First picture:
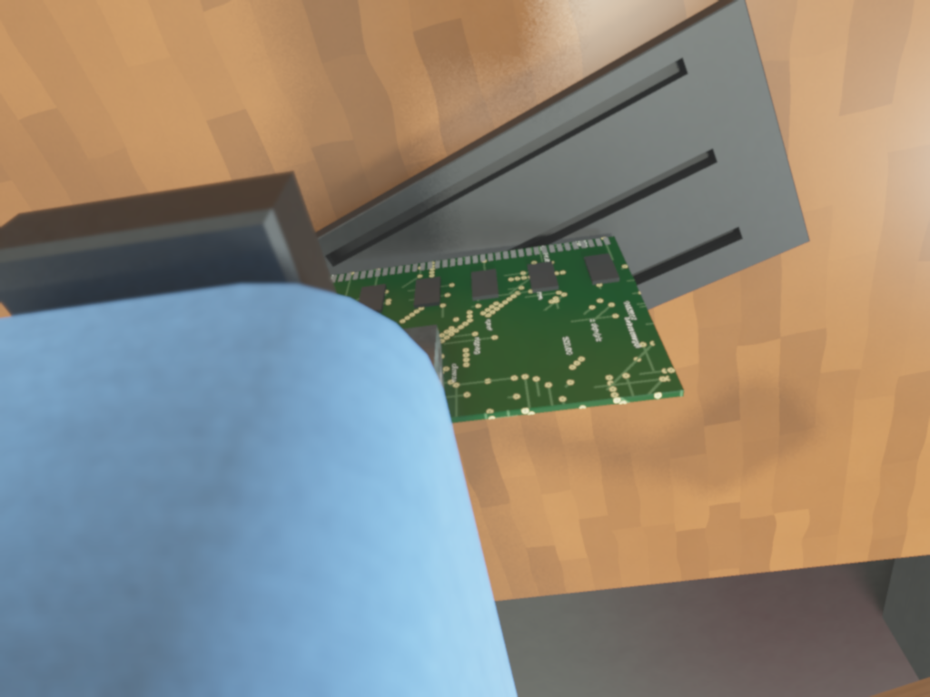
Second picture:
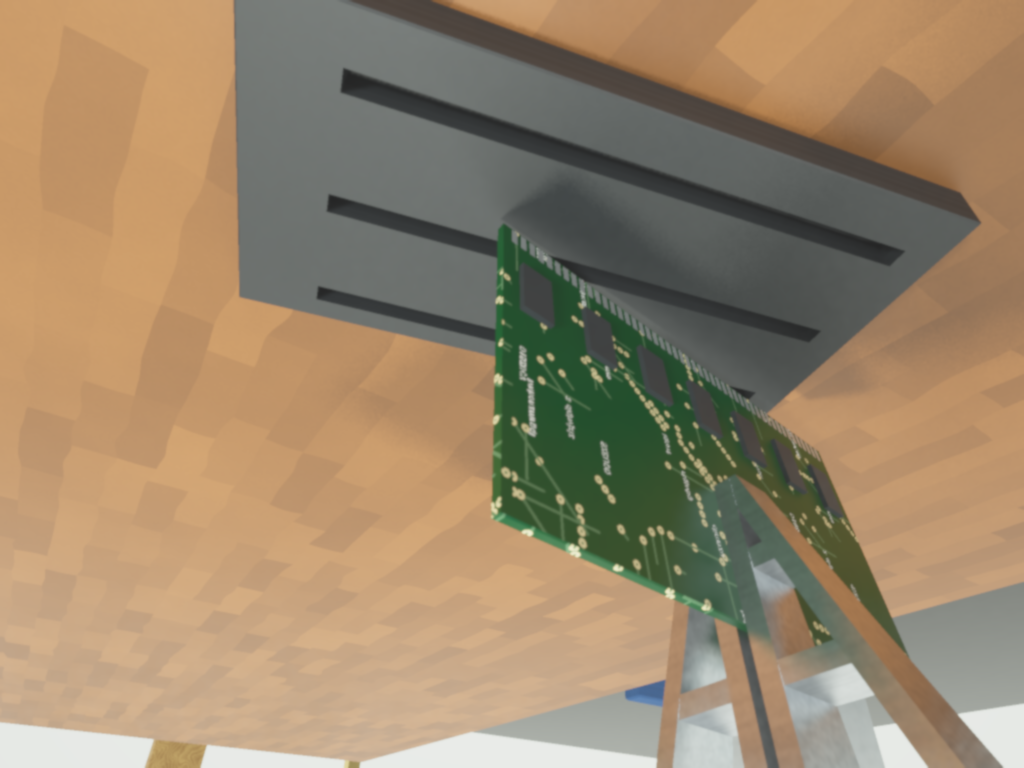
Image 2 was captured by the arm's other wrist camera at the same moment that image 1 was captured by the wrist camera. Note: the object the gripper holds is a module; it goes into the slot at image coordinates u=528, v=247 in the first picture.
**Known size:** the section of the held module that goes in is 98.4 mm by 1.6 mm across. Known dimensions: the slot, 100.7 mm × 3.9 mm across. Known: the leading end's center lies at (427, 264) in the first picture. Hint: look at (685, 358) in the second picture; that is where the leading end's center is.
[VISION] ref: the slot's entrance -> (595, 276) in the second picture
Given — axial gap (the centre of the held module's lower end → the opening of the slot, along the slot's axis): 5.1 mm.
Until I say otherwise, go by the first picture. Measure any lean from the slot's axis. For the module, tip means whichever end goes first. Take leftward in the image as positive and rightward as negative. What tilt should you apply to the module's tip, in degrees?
-4°
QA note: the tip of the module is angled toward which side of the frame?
Left
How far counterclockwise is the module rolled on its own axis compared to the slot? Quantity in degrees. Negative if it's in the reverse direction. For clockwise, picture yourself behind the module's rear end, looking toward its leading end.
-21
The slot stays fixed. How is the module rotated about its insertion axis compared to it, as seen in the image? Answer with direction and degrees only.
clockwise 21 degrees
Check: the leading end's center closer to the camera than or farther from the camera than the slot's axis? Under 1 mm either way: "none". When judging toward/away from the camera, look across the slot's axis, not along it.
Farther
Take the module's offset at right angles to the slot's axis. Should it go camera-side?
Yes.
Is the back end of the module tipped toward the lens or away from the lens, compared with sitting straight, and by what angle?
Away from the lens, 6°
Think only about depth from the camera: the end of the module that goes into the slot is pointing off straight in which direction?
Toward the camera
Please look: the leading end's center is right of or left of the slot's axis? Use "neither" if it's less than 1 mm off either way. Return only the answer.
Left
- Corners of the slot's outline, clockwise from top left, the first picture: (372, 317), (710, 149), (715, 163), (379, 327)
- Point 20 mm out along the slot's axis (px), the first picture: (531, 280)
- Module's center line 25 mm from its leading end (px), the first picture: (423, 319)
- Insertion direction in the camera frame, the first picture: [0.05, -0.55, 0.84]
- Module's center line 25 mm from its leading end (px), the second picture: (712, 452)
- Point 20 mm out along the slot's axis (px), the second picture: (601, 355)
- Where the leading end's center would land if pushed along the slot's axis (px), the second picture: (681, 340)
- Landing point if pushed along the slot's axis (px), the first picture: (429, 256)
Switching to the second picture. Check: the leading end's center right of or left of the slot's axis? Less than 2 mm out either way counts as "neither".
Right
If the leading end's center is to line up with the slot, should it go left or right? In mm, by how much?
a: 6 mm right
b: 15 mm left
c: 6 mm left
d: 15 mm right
b
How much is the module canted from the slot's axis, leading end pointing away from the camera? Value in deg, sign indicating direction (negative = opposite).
+6
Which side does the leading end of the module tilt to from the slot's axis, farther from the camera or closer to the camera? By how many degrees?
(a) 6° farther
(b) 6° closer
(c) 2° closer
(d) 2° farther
a
